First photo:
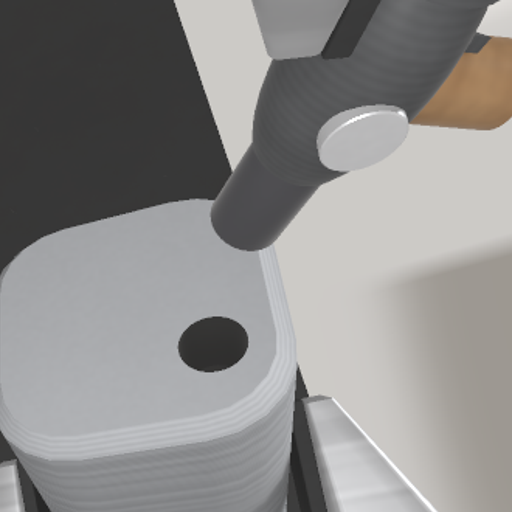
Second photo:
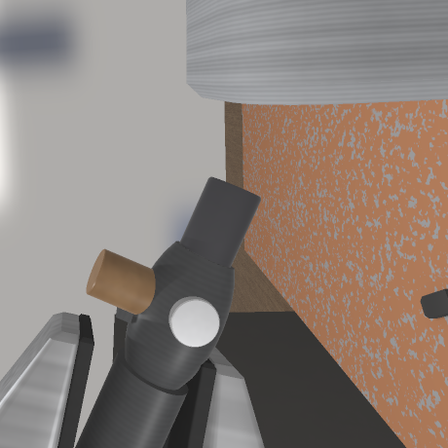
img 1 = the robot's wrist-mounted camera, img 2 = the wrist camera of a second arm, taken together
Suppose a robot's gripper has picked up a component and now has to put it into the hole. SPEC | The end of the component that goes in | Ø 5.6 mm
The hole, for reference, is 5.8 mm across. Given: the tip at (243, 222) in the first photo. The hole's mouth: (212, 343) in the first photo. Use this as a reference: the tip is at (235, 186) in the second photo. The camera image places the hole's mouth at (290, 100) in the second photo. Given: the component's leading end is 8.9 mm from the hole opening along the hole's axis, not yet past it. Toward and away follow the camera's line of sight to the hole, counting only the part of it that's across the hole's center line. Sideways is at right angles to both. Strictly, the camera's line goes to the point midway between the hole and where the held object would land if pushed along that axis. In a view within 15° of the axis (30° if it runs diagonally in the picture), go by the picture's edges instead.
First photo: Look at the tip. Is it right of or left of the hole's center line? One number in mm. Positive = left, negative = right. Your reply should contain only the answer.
-2.9
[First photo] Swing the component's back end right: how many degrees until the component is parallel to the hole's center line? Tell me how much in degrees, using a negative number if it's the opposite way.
-27
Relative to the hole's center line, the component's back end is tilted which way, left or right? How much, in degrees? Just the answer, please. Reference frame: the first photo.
27° right
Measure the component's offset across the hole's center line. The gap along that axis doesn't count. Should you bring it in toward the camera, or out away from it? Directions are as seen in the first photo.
In toward the camera
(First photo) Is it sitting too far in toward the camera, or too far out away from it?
Too far out away from it
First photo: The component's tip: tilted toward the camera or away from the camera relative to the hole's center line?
Away
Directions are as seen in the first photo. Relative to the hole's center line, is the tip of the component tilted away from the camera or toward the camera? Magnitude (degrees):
6° away
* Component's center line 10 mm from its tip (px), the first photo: (316, 121)
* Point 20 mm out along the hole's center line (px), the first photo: (195, 161)
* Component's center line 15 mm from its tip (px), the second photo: (175, 318)
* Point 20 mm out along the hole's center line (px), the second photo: (282, 306)
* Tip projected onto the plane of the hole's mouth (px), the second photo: (236, 99)
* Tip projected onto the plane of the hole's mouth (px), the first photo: (245, 295)
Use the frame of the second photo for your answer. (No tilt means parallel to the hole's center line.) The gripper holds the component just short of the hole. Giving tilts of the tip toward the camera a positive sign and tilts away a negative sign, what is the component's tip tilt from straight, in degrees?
-18°
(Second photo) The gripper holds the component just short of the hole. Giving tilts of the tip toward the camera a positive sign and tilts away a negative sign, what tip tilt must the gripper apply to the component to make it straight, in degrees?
+18°
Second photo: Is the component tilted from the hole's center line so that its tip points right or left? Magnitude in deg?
21° right
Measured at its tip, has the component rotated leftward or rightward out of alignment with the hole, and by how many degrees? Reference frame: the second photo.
Rightward, 21°
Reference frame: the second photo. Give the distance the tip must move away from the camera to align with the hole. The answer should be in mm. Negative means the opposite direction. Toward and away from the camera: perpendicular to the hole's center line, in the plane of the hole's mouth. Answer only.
-2.9
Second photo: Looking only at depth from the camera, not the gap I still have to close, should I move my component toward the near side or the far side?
Toward the near side.
